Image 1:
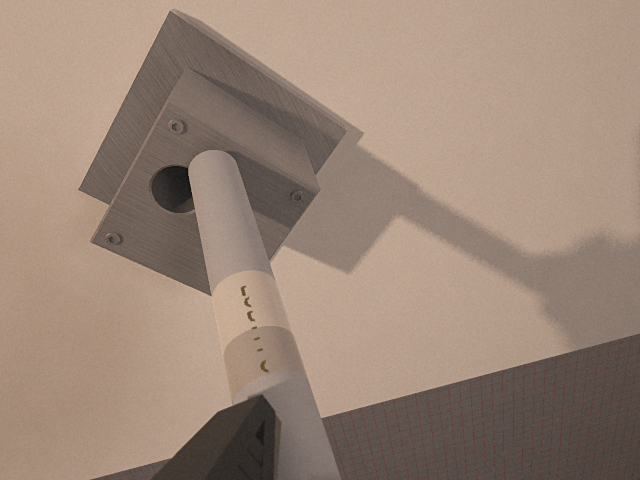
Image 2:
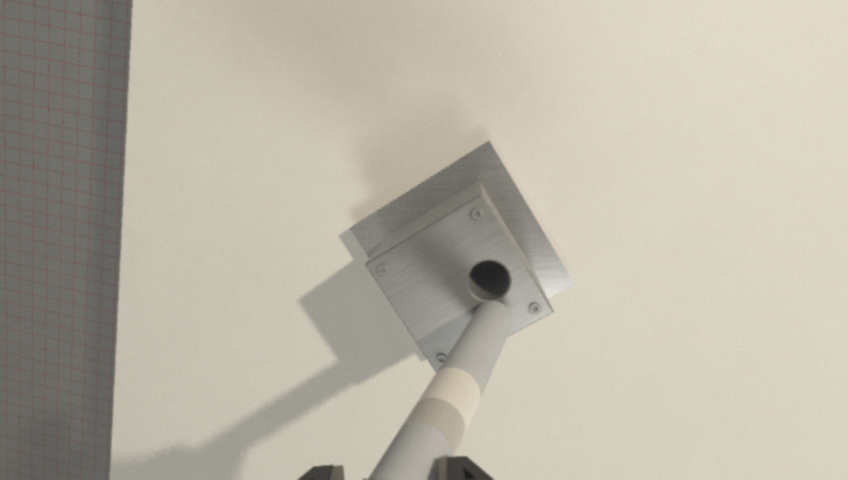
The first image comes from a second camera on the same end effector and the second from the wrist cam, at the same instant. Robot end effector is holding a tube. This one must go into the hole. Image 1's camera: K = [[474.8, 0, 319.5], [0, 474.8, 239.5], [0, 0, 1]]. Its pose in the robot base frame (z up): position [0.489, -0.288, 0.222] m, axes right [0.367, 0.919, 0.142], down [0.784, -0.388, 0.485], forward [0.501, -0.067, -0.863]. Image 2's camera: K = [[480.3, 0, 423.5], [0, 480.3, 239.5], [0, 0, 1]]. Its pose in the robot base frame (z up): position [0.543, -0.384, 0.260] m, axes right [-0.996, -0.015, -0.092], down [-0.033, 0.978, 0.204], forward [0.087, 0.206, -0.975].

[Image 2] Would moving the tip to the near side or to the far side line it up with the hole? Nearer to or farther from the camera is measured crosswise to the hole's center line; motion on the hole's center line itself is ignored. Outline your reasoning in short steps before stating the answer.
Image 2: tip at (494, 317), hole at (488, 281)
Image 1: tip at (212, 169), hole at (177, 191)
Let g be the gap along the axis, d the offset away from image 2's camera, and s the offset to the right in image 2
s ≈ 0.3 mm
In image 2 it looks 14.0 mm out along the axis: 0.29 g + 0.96 d = 14.0
In image 1 it looks -9.1 mm out along the axis: 0.41 g - 0.74 d - 0.53 s = -9.1
Solving: g = 2.9 mm, d = 13.7 mm
Answer: near side
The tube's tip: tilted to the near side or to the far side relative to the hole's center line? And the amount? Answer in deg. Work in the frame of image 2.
near side, 1 deg
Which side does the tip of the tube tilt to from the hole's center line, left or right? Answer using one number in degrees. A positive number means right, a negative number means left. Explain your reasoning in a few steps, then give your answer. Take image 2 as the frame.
Tip at (494, 317)
50 mm back along its center line: (456, 388)
If it were straight, that would be at (504, 382)
The difference has a component of 48.2 px left
At about 3.56 px/mm, that's 48.2 / 3.56 = 13.5 mm
Its tail end leans asin(13.5 / 50) = 16° that way, so its tip points right
Answer: 16
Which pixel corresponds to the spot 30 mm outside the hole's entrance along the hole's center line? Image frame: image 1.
(164, 238)
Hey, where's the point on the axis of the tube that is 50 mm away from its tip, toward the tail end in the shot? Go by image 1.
(244, 290)
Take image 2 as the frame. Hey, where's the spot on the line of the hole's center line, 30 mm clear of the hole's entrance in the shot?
(492, 308)
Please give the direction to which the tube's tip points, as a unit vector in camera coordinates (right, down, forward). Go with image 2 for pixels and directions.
[0.35, -0.26, 0.90]
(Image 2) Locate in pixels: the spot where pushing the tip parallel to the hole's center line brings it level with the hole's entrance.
(494, 314)
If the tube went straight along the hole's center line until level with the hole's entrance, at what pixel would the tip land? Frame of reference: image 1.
(213, 166)
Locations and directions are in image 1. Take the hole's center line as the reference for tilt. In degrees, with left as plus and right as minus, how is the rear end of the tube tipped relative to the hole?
-13°
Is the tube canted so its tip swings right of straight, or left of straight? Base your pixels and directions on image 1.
Left
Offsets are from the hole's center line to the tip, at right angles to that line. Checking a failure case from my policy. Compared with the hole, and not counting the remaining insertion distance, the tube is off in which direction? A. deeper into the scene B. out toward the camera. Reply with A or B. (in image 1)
B
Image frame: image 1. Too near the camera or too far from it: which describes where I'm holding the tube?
Too near the camera.
